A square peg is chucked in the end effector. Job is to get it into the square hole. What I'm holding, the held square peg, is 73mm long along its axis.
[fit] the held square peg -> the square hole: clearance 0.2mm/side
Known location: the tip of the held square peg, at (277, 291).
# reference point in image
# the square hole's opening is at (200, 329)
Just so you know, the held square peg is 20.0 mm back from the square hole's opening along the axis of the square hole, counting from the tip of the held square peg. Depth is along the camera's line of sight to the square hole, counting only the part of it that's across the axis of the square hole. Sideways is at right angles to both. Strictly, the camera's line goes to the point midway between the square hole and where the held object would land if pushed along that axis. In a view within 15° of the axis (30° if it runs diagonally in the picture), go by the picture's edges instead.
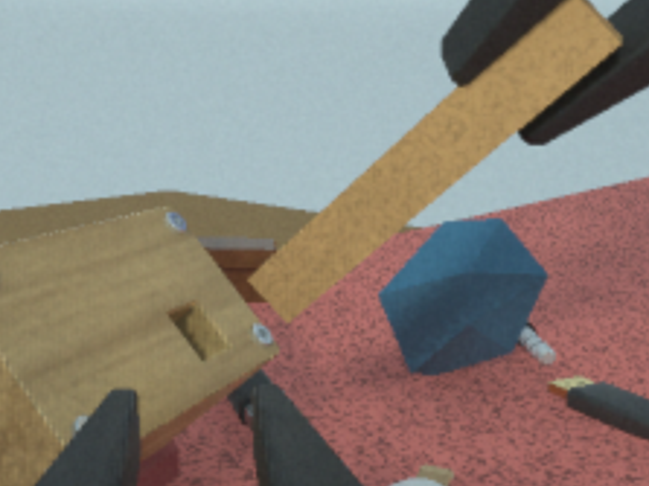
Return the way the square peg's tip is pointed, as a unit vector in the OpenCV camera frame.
[-0.61, 0.56, 0.56]
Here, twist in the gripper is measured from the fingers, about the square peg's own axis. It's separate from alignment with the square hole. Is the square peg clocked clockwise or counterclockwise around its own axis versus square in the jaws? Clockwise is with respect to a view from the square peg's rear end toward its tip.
Clockwise
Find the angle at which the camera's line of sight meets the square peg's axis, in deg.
61.7
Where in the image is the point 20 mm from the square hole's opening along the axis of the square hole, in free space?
(264, 273)
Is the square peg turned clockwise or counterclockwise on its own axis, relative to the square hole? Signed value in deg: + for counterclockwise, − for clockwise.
10.2
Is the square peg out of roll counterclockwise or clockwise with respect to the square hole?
Counterclockwise
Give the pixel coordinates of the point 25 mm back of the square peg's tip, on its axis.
(368, 211)
